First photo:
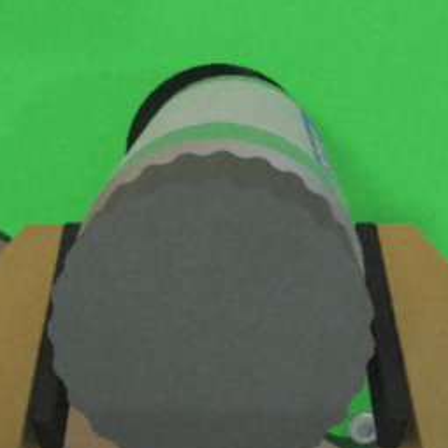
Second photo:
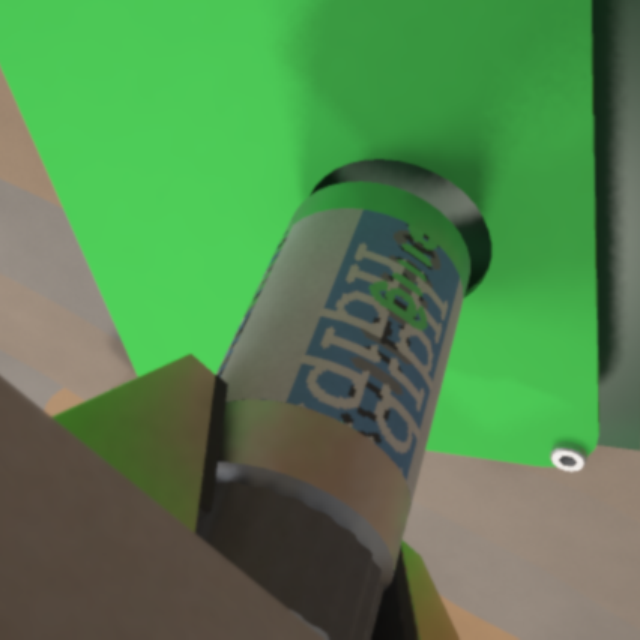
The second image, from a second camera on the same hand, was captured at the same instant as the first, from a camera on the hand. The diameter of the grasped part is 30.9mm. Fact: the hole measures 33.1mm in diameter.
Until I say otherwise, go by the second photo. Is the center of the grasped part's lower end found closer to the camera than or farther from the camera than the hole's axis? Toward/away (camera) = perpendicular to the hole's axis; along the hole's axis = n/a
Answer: Closer

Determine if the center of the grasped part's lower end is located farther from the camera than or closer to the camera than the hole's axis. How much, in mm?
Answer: Closer, 1.2 mm

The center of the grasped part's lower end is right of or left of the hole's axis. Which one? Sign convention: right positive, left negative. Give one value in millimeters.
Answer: -1.8

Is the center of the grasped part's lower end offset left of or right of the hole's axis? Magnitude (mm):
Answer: Left, 1.8 mm

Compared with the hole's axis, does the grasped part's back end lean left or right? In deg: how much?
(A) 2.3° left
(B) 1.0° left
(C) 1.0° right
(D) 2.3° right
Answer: D

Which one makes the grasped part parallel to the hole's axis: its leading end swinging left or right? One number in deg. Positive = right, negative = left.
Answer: 2.3
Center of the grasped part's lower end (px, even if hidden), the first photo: (232, 167)
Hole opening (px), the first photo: (219, 160)
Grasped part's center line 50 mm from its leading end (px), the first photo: (220, 265)
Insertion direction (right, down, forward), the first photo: [-0.02, -0.33, 0.94]
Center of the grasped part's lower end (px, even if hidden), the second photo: (379, 248)
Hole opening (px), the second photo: (395, 238)
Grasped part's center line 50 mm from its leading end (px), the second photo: (288, 499)
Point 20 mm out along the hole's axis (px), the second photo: (362, 318)
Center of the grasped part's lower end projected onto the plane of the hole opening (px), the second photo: (387, 230)
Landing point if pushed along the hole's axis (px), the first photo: (232, 161)

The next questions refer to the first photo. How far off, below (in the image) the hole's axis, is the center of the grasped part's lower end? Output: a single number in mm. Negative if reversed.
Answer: 0.1

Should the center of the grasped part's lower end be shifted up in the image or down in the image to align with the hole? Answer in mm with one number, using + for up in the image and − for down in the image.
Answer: 0.1

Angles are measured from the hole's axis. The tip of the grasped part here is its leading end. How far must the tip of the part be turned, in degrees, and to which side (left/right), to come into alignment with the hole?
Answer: 2.5 degrees, left

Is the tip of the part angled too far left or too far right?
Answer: Too far right
